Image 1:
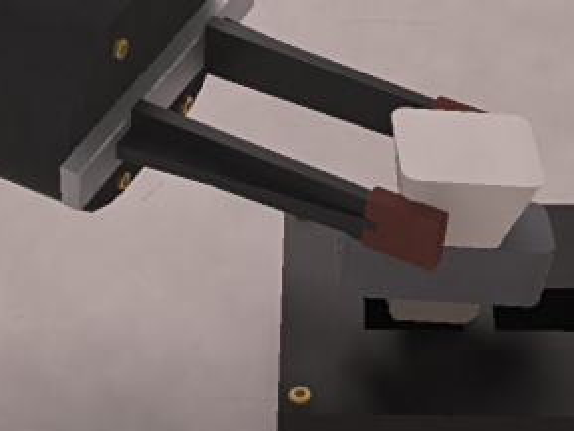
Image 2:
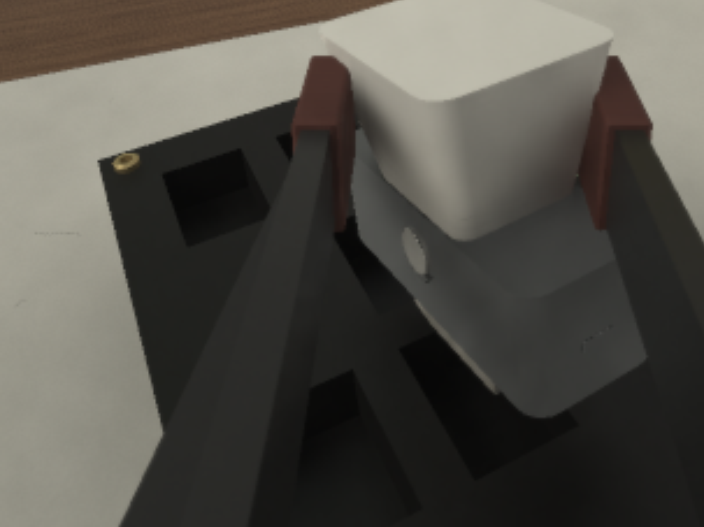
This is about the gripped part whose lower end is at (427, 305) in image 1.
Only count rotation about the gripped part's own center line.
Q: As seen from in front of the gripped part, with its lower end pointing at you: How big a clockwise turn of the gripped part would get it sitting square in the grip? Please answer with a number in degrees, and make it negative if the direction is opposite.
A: -30

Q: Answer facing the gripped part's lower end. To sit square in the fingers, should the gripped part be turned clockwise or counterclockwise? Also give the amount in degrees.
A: 30° counterclockwise

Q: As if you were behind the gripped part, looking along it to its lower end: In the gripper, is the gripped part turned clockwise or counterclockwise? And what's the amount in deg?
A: 30° counterclockwise

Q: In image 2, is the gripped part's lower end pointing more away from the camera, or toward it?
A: Away

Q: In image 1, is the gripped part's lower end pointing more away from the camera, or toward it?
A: Away
